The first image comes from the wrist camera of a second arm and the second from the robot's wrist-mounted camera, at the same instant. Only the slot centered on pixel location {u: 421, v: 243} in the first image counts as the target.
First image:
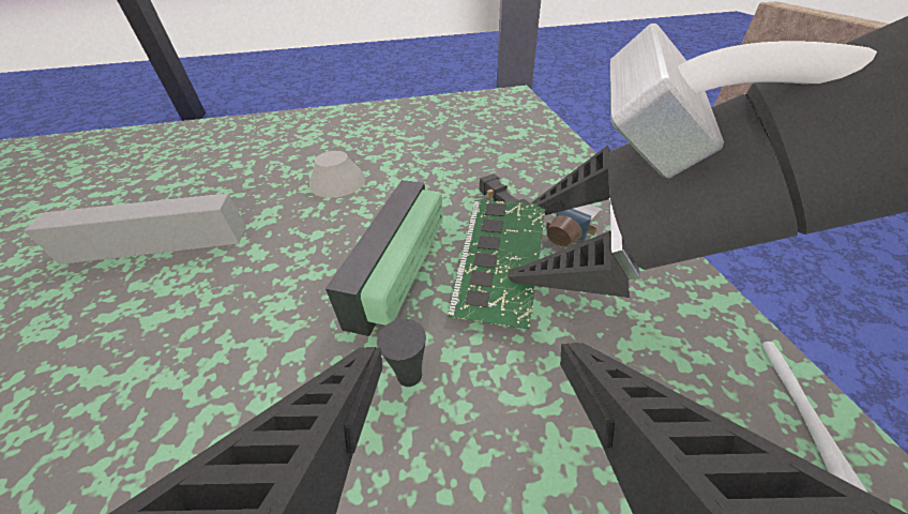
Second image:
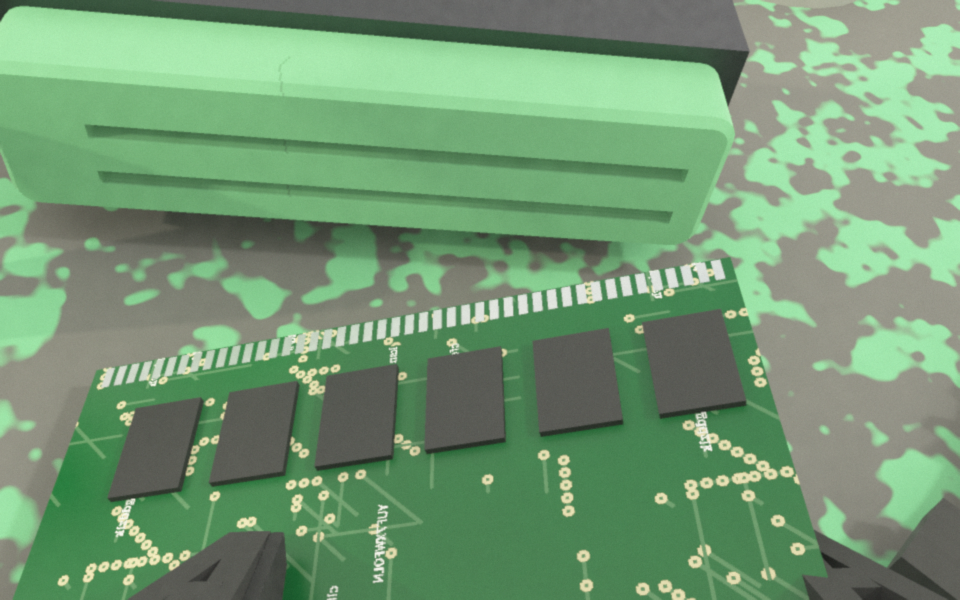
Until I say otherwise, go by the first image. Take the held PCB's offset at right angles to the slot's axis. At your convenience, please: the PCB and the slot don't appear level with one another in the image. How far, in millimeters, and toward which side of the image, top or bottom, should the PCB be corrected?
Toward the top, 2.5 mm
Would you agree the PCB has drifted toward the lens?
No
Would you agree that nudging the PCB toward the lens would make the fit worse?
No
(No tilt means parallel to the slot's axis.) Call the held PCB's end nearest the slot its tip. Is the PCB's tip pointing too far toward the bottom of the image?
Yes
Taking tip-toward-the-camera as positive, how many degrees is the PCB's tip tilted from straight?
-3 degrees
